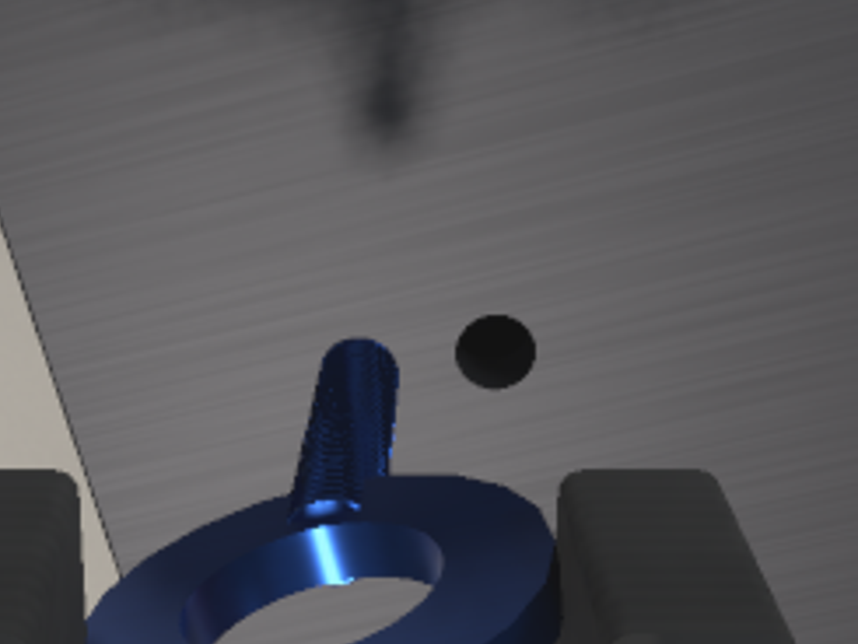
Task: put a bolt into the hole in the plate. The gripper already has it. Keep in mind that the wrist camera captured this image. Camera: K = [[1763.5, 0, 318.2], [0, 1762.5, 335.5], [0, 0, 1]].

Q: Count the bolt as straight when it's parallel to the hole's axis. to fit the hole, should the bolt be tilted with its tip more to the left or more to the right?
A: left
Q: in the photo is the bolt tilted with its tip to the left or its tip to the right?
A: right
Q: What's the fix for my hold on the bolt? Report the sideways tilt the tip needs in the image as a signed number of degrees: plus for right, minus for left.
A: -2.4°
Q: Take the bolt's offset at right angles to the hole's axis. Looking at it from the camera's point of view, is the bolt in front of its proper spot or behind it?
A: front
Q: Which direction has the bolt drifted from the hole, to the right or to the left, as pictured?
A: It has drifted to the left.
